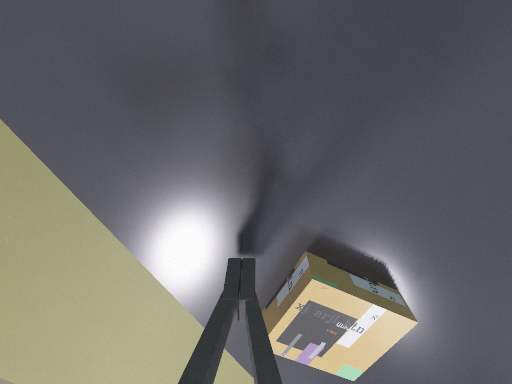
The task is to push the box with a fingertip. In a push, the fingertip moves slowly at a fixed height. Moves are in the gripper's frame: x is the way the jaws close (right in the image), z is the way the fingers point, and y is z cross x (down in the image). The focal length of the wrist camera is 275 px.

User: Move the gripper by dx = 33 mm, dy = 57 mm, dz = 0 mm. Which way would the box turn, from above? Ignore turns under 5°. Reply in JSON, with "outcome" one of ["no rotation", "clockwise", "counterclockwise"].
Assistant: {"outcome": "counterclockwise"}

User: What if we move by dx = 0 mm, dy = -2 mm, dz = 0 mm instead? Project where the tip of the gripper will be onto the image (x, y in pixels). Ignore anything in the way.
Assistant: [241, 266]

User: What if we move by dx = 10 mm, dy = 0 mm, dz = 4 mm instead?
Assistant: [258, 264]

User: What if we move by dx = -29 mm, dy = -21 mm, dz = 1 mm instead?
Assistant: [191, 238]

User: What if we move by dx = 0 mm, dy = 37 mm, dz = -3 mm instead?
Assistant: [243, 315]
